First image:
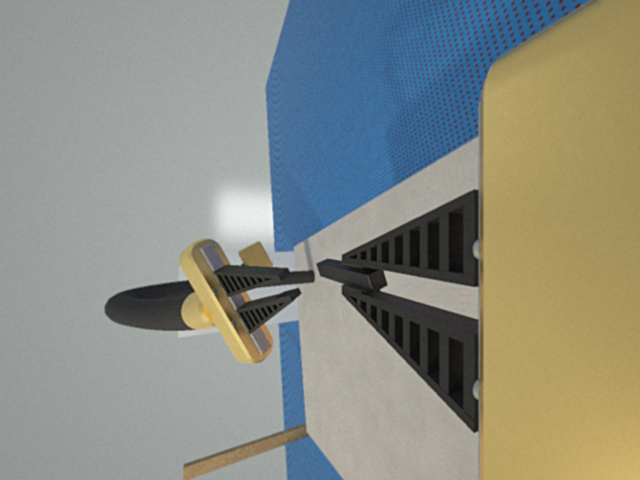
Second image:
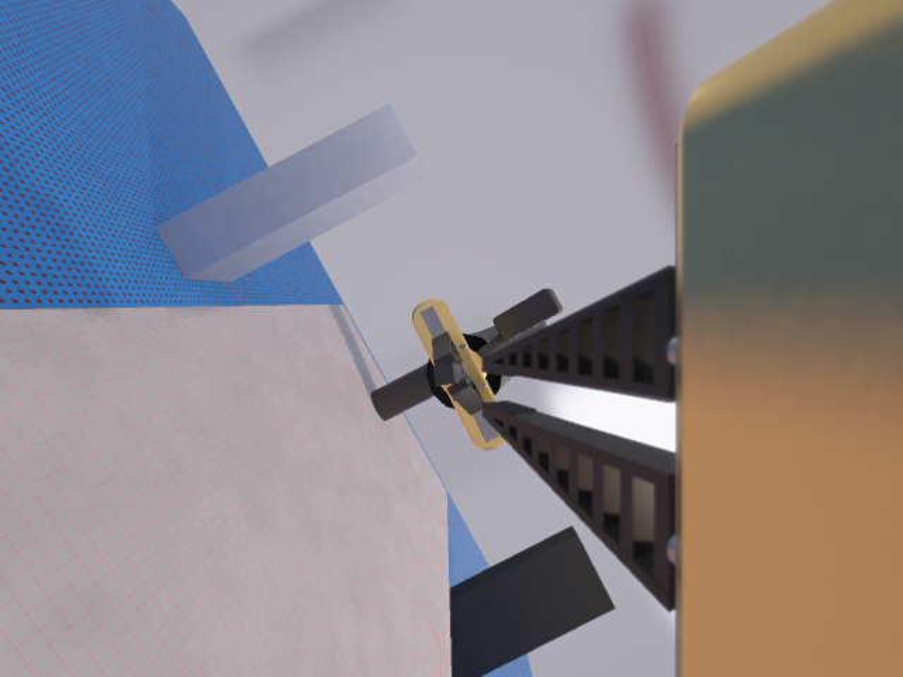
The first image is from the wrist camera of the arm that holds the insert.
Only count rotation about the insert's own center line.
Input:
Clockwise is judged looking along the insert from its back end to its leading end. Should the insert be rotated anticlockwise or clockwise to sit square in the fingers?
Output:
Clockwise
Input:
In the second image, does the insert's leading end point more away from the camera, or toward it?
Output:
Toward
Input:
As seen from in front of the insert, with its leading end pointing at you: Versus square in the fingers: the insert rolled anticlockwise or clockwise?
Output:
Clockwise
